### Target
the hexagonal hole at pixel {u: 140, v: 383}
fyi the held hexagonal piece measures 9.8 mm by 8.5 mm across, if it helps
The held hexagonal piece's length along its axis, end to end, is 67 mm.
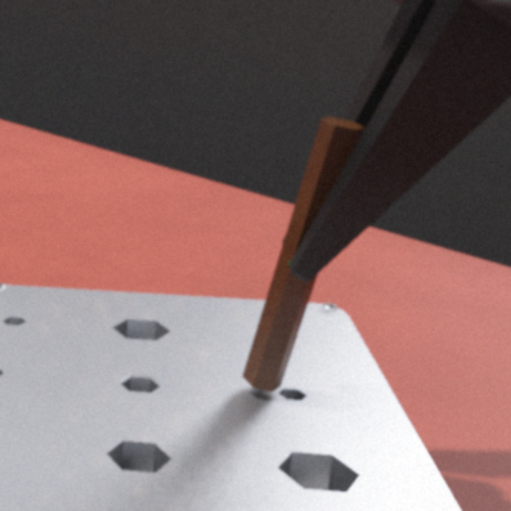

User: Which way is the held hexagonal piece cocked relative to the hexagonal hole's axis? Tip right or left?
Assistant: left
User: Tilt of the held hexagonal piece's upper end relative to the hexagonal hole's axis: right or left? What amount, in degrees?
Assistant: 10 deg right
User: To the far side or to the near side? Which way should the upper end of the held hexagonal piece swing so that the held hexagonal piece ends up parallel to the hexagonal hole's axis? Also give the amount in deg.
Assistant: 3 deg to the far side
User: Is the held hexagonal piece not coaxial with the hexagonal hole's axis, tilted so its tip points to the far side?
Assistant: yes
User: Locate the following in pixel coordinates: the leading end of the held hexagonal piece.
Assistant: [261, 382]
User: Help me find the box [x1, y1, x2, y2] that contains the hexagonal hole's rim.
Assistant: [121, 375, 159, 391]
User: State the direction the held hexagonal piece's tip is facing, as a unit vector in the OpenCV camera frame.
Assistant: [-0.17, 0.91, 0.37]
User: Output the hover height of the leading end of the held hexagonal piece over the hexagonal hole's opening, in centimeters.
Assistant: 0.25
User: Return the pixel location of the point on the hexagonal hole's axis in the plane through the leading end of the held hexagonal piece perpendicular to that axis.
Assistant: [141, 374]
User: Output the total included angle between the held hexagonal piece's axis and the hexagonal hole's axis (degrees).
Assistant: 10
